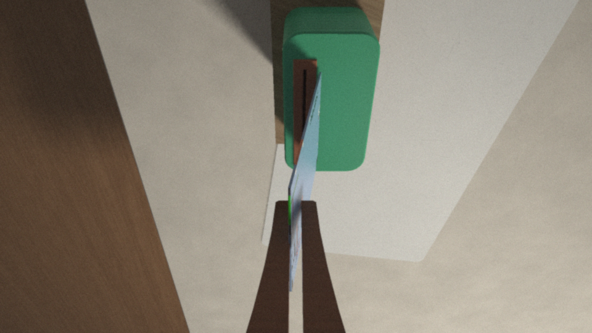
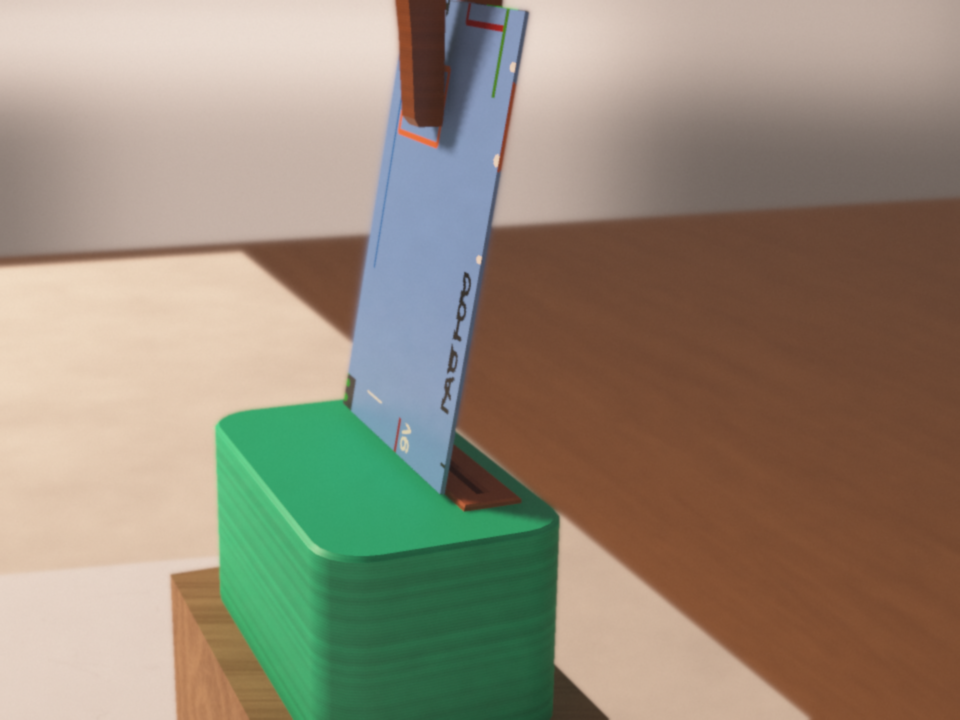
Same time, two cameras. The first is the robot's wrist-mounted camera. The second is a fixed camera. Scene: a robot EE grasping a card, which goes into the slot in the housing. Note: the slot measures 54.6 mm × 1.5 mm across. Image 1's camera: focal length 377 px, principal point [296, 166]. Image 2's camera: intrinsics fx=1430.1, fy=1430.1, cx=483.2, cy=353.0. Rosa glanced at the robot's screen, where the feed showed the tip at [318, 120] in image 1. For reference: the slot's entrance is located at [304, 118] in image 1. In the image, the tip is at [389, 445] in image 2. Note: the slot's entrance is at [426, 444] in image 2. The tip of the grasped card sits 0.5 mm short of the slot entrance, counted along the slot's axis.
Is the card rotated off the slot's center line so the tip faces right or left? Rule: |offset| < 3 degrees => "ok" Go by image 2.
left
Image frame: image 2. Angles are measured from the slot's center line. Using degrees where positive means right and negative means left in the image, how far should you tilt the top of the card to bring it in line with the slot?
-9°
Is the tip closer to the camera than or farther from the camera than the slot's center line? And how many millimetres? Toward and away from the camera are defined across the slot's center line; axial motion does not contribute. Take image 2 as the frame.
2.2 mm closer
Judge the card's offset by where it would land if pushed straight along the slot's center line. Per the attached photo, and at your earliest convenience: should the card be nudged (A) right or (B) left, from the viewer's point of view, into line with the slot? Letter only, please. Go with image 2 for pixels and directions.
A
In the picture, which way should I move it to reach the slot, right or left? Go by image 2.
right
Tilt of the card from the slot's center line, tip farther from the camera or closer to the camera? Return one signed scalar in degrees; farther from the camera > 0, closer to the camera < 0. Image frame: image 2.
-3
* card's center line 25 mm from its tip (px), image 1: [312, 147]
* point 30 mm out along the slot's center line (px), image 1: [305, 152]
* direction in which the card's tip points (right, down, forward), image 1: [0.16, -0.61, 0.78]
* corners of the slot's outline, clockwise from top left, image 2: [376, 405], [383, 404], [484, 489], [476, 491]
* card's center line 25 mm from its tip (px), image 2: [409, 322]
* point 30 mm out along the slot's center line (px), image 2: [427, 297]
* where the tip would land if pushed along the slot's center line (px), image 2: [389, 448]
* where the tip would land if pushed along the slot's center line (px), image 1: [318, 119]
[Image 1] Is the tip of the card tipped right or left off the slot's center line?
right
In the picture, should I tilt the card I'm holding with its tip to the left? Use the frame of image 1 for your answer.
Yes
